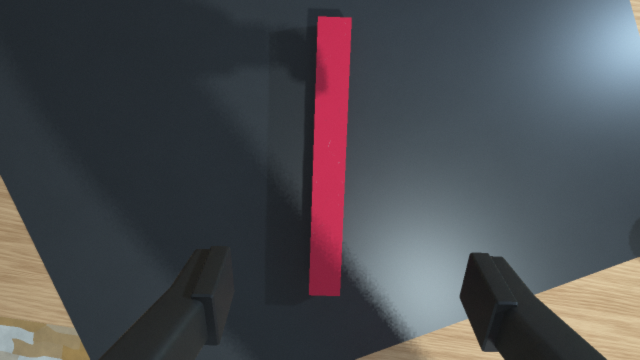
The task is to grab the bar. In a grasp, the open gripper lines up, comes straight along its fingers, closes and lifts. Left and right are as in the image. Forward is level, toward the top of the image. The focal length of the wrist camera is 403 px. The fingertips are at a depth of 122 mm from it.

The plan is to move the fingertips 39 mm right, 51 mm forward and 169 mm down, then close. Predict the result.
A finger hits the bar on the way in.
